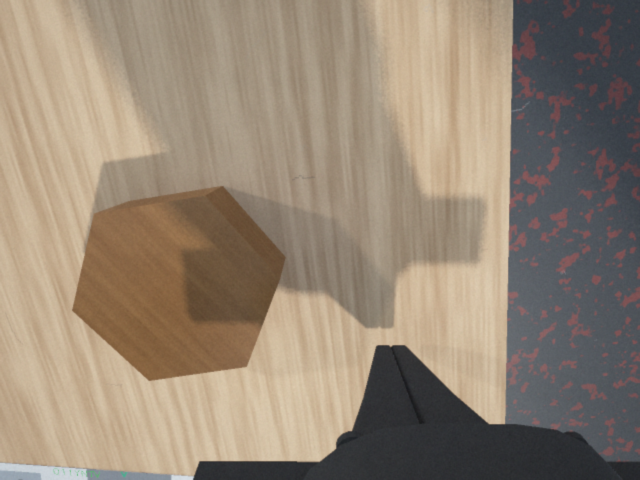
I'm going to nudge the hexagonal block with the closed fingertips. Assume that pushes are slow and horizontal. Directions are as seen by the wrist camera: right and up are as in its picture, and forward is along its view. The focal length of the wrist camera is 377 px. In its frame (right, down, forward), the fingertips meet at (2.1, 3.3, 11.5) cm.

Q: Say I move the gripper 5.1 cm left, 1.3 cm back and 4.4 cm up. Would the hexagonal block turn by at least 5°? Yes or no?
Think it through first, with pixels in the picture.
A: The push goes from (390, 349) to (209, 201).
In the picture, it goes mostly left.
The center of mass is at (186, 281).
The push's line passes above the center of mass.
Pushing left, above the center of mass, turns it counterclockwise.
Answer: Yes

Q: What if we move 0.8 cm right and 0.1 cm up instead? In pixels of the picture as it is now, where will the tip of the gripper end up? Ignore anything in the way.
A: (417, 345)

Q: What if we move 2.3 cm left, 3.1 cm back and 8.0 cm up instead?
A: (312, 28)
